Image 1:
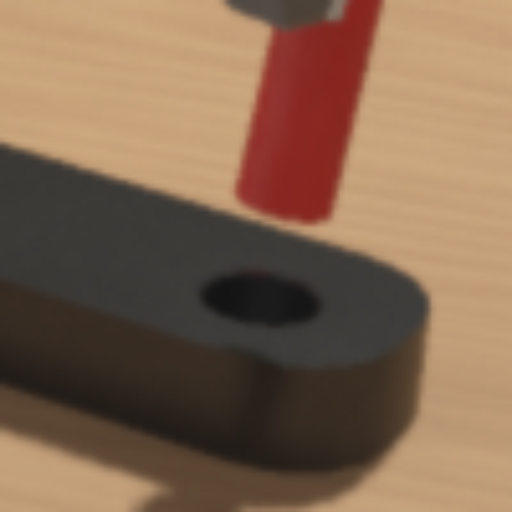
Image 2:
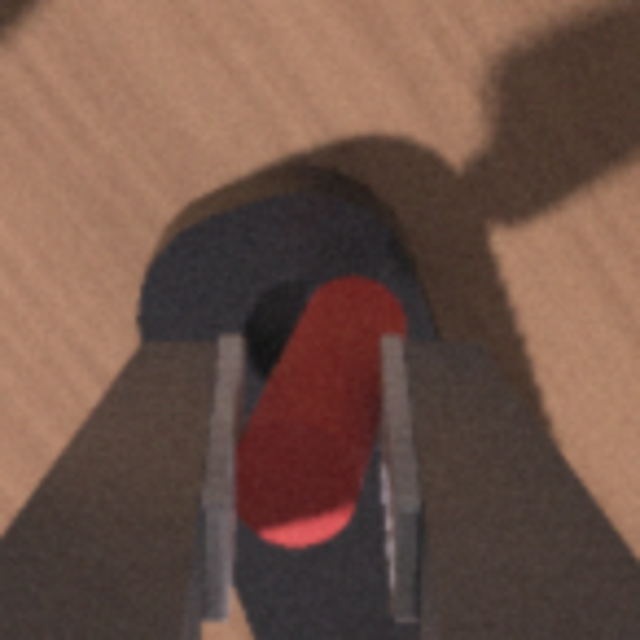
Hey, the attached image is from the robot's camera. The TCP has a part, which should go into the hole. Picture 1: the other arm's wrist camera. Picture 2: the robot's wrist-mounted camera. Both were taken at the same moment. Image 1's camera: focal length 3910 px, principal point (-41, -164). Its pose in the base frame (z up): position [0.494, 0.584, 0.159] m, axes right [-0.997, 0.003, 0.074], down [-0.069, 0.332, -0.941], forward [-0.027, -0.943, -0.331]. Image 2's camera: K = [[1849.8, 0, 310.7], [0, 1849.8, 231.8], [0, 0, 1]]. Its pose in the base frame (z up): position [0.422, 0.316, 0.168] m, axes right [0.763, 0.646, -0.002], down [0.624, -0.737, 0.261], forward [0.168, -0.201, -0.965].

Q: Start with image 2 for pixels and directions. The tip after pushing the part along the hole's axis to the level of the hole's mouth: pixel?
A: (351, 284)
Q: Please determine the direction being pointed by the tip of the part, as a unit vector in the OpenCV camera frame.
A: [0.13, -0.23, 0.96]
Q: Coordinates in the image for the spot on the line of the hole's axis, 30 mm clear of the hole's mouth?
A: (302, 469)
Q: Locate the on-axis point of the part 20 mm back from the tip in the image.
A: (323, 404)
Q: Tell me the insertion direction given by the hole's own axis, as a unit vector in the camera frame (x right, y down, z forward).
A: [0.00, -0.26, 0.97]
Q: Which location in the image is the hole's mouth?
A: (304, 340)
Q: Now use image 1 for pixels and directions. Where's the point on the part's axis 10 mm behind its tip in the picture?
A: (308, 94)
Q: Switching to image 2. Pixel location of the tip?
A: (354, 327)
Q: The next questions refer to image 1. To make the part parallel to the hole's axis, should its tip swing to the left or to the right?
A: Right
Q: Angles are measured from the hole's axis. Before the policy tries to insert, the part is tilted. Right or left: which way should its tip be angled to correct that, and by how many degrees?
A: Right, 6 degrees
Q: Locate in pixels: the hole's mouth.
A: (260, 297)
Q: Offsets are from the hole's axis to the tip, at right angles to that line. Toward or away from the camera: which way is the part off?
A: Toward the camera
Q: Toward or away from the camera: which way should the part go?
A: Away from the camera
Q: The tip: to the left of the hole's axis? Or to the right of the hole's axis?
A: Right
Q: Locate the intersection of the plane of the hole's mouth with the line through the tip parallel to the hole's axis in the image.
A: (268, 332)
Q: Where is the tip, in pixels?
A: (283, 203)
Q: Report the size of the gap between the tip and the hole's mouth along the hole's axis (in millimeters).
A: 12.1
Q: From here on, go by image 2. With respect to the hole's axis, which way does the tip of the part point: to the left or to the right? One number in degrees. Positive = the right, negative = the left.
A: 8
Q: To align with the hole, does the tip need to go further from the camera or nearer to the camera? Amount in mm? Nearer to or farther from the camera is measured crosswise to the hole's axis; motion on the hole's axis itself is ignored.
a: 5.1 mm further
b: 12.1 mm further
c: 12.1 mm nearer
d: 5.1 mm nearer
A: a
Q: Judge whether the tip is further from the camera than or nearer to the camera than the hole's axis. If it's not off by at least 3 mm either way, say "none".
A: Nearer
